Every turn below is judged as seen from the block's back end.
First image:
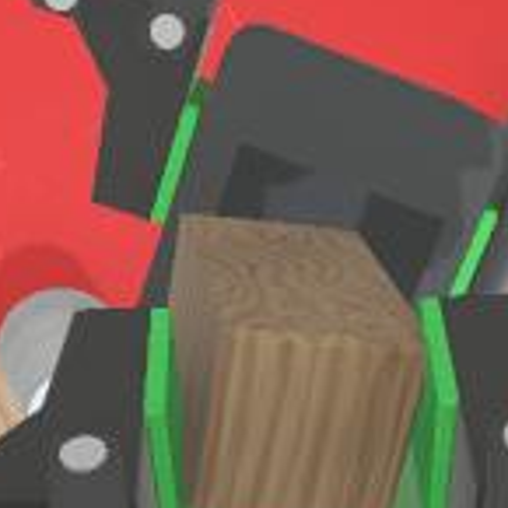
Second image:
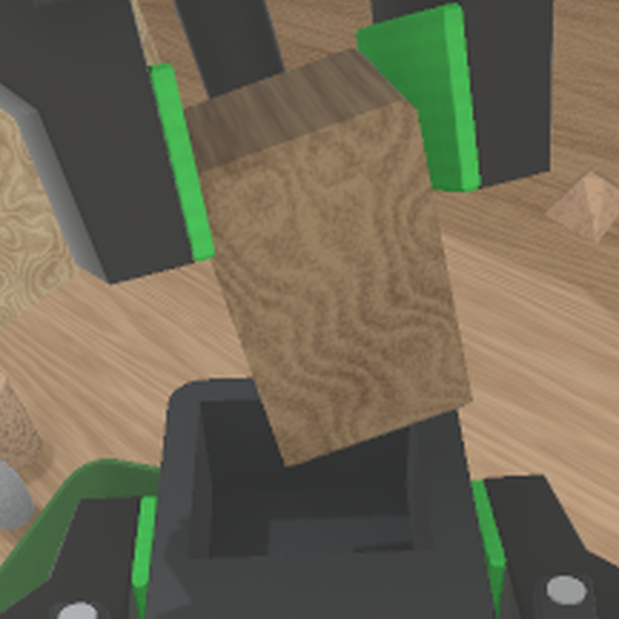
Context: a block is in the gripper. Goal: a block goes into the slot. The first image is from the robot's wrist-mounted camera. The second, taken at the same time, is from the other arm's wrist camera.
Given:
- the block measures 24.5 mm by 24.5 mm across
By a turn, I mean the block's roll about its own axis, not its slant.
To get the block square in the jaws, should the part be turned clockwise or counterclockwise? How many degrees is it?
counterclockwise, 12°
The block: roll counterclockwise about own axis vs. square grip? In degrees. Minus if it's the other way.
-12
